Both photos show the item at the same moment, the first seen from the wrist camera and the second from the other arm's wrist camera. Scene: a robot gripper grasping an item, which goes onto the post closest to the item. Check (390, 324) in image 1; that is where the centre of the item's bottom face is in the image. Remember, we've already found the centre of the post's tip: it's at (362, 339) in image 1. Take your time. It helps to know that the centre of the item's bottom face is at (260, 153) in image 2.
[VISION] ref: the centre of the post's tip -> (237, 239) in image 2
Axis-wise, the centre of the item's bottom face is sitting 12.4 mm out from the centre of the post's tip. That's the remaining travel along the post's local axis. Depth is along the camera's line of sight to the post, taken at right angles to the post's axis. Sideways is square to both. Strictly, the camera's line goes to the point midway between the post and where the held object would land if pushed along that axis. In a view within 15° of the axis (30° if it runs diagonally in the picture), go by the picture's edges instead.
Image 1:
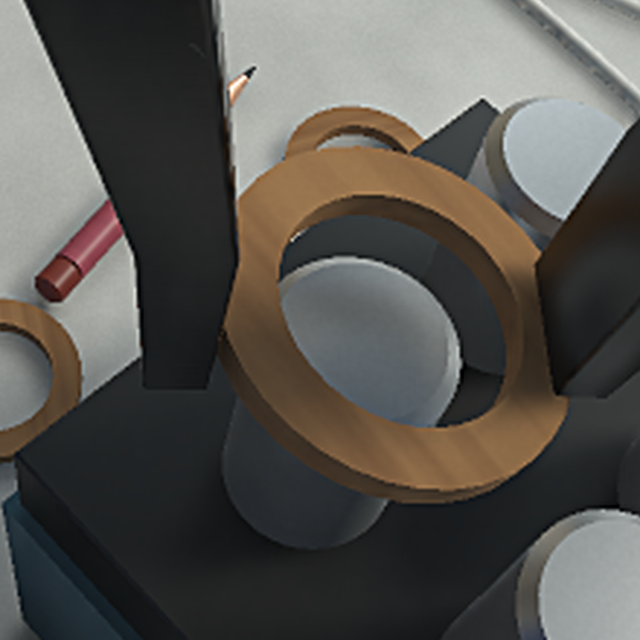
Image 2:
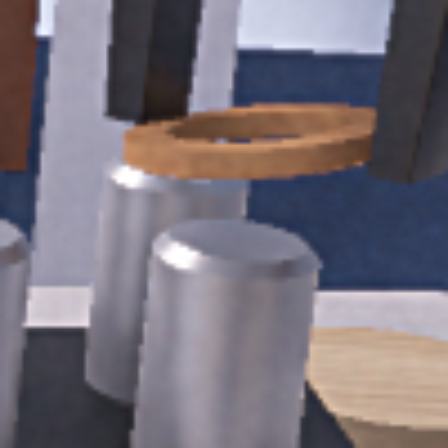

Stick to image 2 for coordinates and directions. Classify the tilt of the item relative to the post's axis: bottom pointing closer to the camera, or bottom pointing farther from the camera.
Closer

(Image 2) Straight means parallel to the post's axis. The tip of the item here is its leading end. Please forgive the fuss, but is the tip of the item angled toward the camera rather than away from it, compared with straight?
Yes

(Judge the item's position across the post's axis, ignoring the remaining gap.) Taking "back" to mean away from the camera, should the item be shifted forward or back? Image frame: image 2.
forward

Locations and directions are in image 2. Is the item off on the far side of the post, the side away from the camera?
Yes

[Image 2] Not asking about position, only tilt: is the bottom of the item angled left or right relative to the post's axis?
Right

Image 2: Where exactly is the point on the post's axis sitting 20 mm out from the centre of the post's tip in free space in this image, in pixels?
(252, 108)

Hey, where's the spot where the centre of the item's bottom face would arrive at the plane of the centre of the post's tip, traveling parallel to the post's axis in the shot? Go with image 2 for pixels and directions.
(251, 233)

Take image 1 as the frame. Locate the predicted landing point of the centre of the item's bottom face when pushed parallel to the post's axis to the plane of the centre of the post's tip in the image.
(366, 376)
